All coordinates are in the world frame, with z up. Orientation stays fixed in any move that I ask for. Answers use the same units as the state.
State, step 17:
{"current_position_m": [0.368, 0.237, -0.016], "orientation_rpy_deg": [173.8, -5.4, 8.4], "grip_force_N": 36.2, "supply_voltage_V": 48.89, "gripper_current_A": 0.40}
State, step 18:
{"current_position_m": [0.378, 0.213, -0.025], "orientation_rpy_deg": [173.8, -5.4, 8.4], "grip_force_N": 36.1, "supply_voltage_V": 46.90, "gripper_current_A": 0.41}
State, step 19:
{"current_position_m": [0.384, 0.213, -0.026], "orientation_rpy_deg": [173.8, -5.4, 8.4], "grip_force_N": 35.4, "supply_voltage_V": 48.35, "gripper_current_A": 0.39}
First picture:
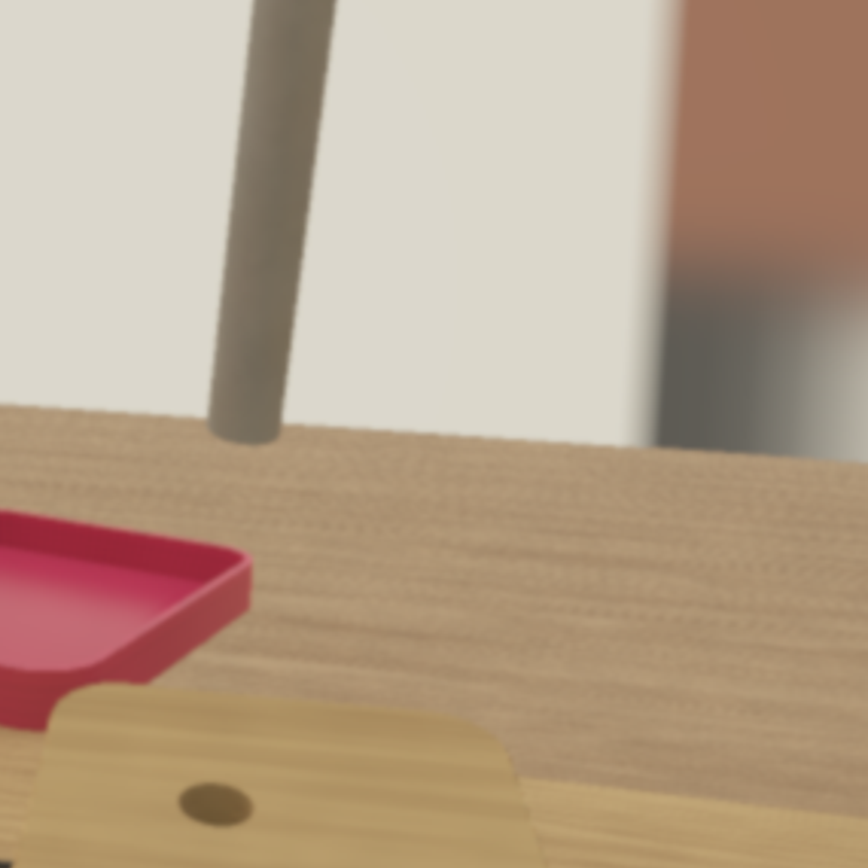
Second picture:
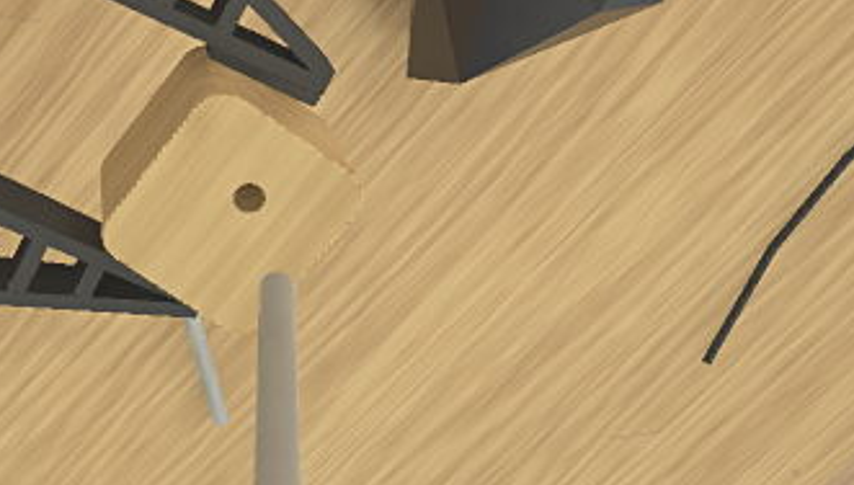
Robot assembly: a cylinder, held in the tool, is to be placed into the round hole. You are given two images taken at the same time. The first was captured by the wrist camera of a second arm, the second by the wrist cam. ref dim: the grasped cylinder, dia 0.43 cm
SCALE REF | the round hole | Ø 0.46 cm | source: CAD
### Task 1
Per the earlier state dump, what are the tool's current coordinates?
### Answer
[0.384, 0.213, -0.026]
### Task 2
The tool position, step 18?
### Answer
[0.378, 0.213, -0.025]
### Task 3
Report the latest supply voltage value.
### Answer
48.35 V
